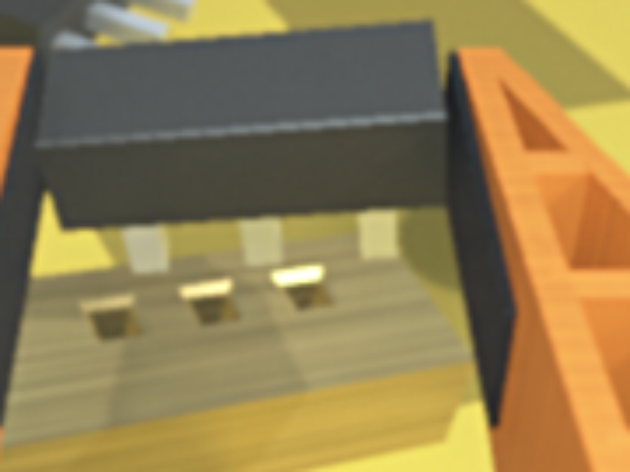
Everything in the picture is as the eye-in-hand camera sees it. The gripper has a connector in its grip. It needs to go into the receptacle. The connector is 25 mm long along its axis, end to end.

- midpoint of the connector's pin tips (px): [264, 251]
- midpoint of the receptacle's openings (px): [215, 303]
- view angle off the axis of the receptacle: 50 degrees
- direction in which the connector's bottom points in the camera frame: [0.11, 0.68, 0.73]
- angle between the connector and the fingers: 80 degrees
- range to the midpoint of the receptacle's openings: 15.8 cm
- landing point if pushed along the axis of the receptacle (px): [242, 342]
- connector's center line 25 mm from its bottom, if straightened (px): [312, 49]
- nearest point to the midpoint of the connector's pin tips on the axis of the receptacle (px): [235, 213]
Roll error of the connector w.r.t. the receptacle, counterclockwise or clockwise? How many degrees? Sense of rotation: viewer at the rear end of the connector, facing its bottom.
clockwise, 23 degrees
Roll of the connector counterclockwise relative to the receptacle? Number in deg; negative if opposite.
-23
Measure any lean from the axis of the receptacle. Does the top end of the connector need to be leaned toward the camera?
No
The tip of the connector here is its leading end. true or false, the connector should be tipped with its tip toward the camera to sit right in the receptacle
true
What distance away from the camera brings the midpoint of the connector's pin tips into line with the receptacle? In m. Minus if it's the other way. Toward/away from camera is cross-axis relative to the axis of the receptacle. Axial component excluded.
0.0054
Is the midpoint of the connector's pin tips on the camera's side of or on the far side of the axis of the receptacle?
camera's side
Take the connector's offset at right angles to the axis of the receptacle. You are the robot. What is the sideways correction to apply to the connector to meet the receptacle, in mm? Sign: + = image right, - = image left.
-3.9 mm
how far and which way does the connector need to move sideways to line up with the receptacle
3.9 mm left
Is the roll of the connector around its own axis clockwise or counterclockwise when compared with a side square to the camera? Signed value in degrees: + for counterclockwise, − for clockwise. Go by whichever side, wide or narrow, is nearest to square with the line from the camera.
-7
